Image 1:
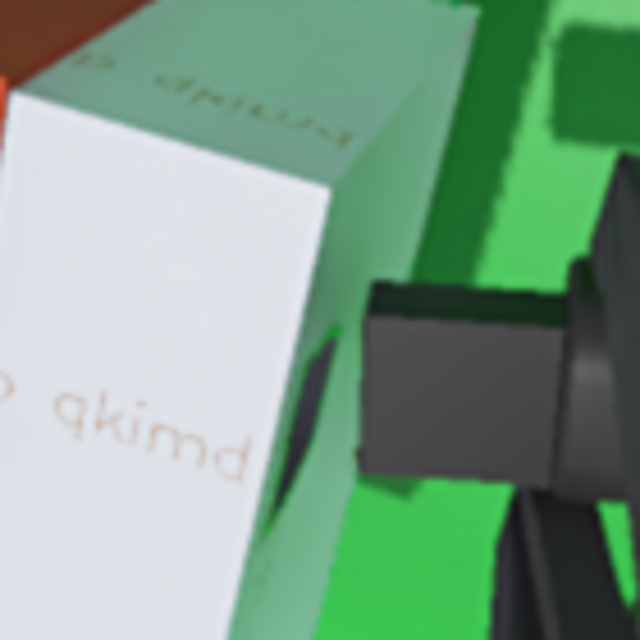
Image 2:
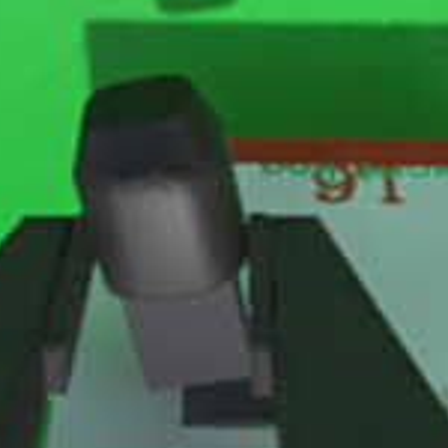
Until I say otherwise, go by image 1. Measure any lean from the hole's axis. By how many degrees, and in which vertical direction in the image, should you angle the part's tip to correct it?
14° up
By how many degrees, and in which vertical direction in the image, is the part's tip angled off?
14° down
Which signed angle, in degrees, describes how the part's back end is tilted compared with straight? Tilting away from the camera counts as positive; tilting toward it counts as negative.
+2°
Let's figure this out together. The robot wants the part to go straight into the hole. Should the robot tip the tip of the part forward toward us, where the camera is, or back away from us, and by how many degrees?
Back away from us, 2 degrees.
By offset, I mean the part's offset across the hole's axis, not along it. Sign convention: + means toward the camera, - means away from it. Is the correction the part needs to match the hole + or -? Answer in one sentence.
The correction is -.
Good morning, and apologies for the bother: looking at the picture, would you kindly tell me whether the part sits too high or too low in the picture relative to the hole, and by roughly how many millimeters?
Too high, by 5.5 mm
